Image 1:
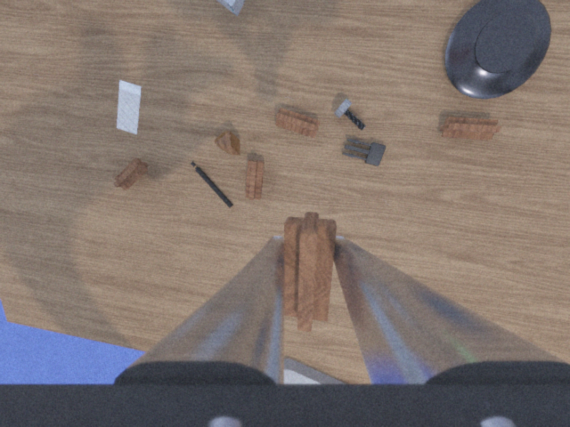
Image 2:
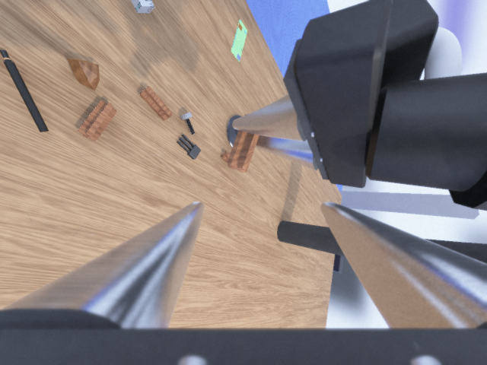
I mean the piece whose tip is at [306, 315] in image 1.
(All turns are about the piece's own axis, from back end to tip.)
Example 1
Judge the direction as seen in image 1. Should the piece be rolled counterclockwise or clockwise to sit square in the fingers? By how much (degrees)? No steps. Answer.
10 deg counterclockwise
